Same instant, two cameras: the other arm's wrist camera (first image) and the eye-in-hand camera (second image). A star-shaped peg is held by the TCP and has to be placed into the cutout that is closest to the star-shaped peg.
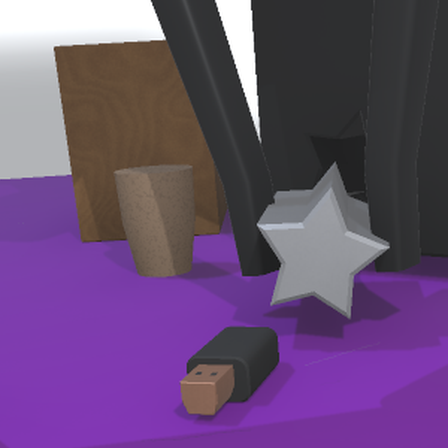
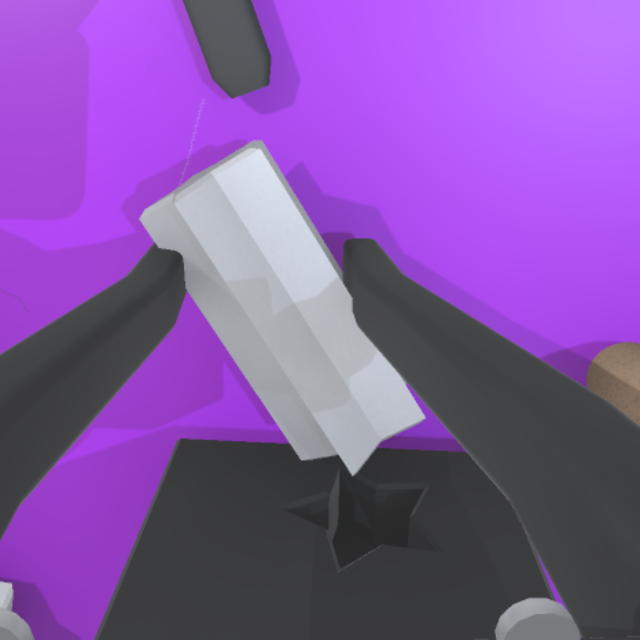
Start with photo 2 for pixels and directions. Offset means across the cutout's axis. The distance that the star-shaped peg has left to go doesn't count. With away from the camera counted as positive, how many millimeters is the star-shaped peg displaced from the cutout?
13.8 mm
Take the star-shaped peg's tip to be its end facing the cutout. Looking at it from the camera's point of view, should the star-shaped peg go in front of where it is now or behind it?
front
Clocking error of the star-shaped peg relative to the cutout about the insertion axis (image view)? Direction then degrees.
CCW 6 deg
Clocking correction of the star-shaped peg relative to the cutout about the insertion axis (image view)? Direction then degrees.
CW 6 deg
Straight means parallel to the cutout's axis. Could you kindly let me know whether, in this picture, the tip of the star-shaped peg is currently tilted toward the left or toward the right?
The tip is tilted toward the right.
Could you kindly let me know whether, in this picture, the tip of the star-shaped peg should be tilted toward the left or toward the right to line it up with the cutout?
The tip should be tilted toward the left.
